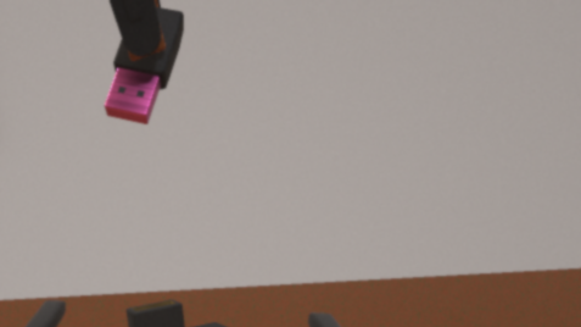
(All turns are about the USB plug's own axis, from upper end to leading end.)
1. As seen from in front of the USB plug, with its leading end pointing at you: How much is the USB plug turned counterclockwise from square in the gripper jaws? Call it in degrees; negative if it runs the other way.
12
